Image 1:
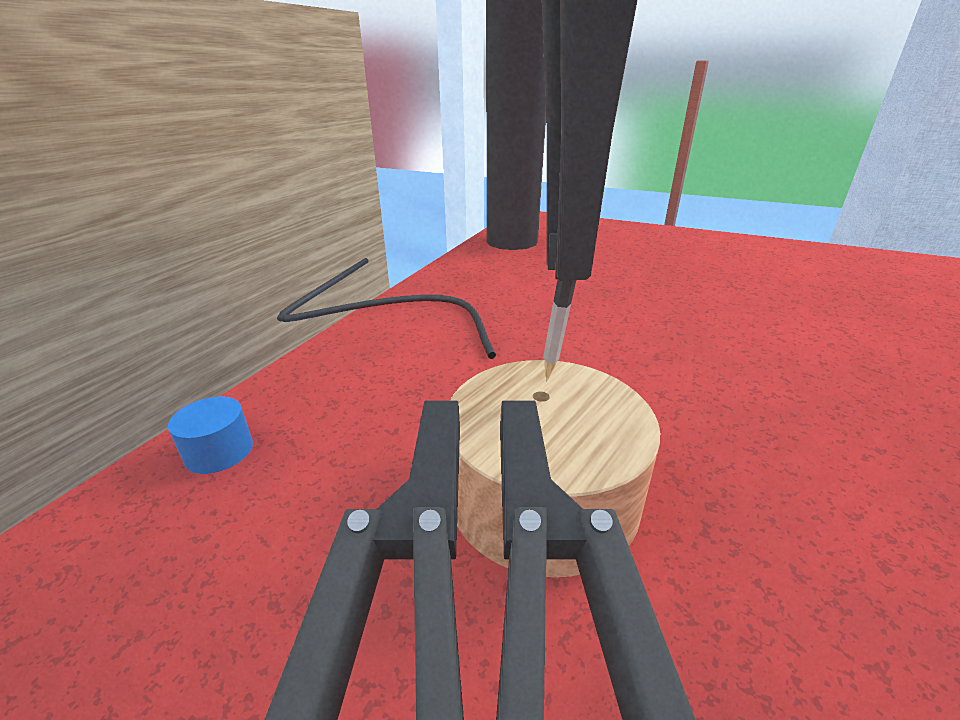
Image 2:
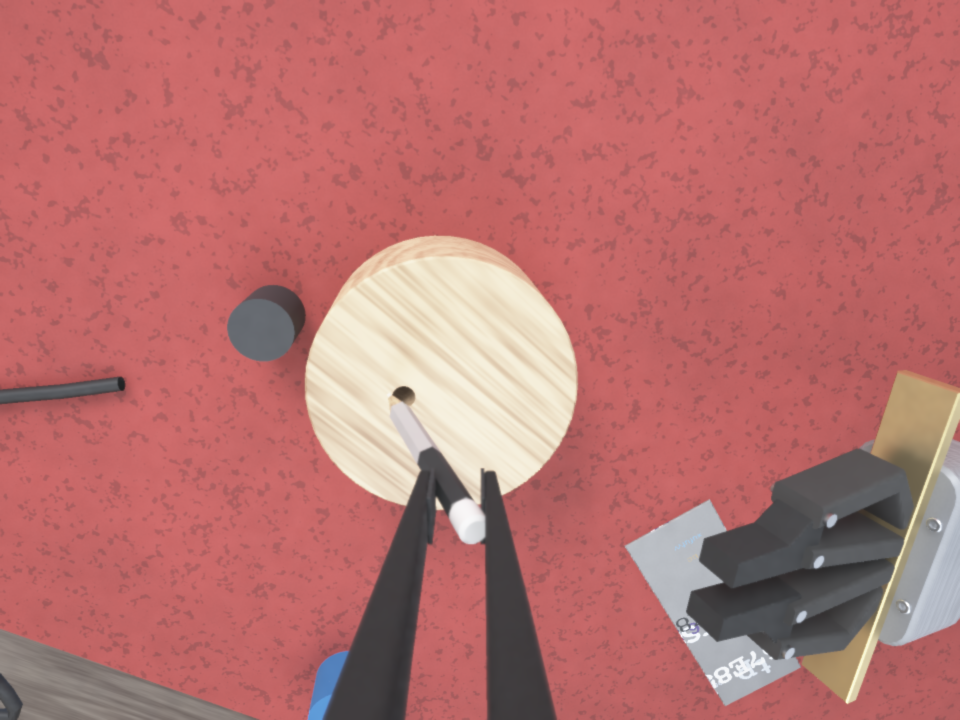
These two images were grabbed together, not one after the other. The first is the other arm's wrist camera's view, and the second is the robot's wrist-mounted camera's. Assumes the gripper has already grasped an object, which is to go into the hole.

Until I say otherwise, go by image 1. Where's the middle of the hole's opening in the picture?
[541, 396]
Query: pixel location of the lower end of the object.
[546, 381]
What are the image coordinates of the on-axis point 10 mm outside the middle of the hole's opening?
[542, 380]
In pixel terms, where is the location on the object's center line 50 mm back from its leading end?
[560, 309]
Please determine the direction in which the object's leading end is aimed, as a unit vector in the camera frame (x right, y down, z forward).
[-0.03, 0.68, 0.73]
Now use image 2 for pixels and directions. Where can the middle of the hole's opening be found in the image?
[403, 397]
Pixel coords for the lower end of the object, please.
[388, 394]
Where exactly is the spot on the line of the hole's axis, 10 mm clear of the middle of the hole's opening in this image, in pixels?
[402, 407]
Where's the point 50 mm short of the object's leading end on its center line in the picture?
[425, 452]
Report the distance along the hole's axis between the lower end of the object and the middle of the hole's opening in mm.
5.5 mm
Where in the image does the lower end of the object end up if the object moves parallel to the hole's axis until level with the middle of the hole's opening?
[389, 388]
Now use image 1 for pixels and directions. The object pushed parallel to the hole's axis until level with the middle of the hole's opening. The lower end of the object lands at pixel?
[545, 390]
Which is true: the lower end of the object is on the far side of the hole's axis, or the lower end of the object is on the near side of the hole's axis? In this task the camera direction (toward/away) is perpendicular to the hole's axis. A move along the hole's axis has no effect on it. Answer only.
Far side
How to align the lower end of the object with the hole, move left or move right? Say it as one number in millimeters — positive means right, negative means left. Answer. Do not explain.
-2.1
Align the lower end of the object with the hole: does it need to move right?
No
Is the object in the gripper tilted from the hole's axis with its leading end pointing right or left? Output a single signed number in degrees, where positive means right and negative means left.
-4
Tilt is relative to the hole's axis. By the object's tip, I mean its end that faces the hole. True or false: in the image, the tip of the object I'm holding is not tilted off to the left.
False
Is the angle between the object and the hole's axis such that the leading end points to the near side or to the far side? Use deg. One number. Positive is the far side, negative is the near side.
15
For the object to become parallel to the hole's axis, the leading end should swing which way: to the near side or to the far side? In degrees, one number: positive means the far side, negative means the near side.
-15
